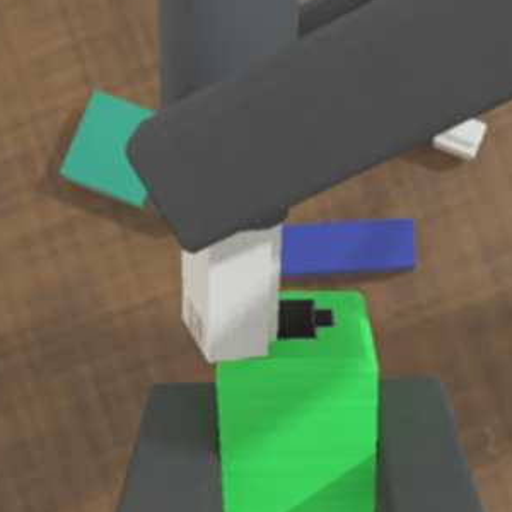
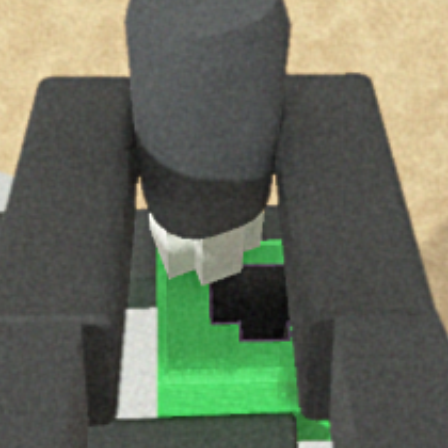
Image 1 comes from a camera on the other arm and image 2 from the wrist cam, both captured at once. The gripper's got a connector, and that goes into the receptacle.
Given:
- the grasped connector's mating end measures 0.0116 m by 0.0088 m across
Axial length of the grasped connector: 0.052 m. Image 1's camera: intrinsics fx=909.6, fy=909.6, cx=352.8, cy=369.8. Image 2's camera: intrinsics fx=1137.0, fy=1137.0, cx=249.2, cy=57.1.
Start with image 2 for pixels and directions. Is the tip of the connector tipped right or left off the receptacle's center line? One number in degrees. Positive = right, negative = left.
1

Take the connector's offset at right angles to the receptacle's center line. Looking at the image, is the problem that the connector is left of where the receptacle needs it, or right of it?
It's left of it.

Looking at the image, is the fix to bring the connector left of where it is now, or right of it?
The fix is to bring it right.

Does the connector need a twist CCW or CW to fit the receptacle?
It needs a 19° twist CW.

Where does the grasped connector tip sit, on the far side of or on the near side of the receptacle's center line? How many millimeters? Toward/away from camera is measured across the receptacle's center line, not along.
Far side, 6 mm

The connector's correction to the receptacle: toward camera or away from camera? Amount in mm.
Toward camera, 6 mm.

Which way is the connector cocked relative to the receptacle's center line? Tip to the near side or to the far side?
Far side
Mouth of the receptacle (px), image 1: (285, 318)
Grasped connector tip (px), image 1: (223, 337)
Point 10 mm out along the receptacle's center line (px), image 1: (283, 239)
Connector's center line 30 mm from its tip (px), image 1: (227, 66)
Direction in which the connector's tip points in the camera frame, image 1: [-0.08, 0.88, 0.46]
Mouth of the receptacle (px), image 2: (262, 293)
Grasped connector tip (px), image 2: (205, 238)
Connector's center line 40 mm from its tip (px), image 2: (207, 62)
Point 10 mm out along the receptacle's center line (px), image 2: (268, 255)
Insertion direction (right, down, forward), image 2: [-0.06, 0.59, 0.81]
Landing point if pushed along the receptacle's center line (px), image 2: (205, 240)
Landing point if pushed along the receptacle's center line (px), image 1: (224, 342)

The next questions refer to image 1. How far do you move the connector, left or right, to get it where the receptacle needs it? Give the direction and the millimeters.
7 mm right
